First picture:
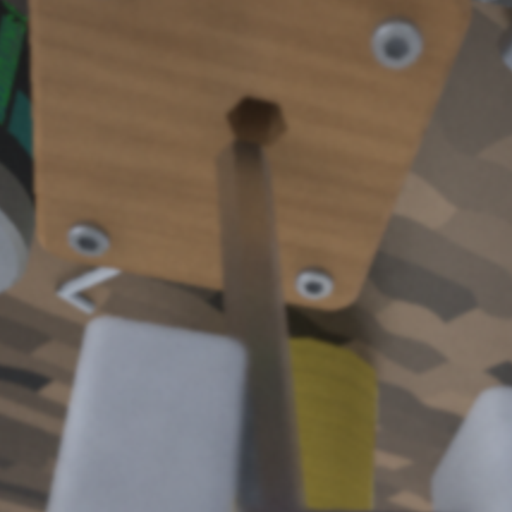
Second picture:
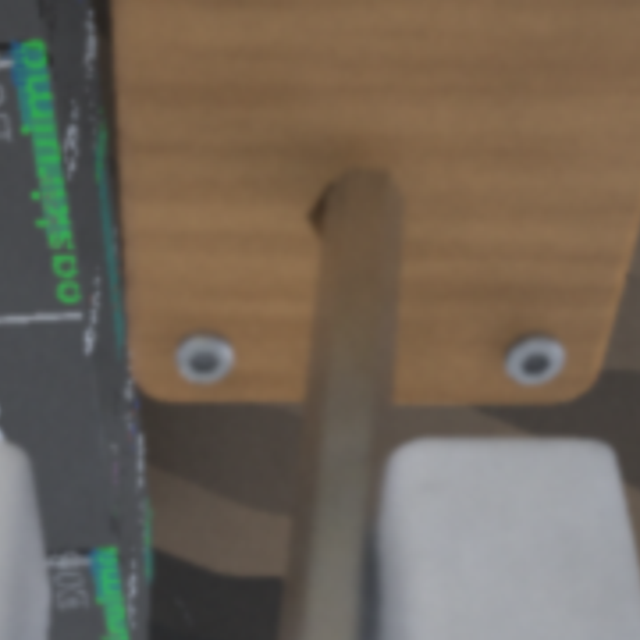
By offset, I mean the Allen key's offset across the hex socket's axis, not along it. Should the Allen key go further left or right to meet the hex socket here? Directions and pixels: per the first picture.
right
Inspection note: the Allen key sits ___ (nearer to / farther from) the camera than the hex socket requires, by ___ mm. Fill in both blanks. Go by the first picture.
Farther from, 2.8 mm
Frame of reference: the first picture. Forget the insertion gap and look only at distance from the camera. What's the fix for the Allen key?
Move it toward the camera.
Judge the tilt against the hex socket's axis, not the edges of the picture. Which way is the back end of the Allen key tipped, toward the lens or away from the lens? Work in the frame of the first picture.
Toward the lens
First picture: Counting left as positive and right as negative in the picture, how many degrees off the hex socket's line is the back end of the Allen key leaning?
-7.0°
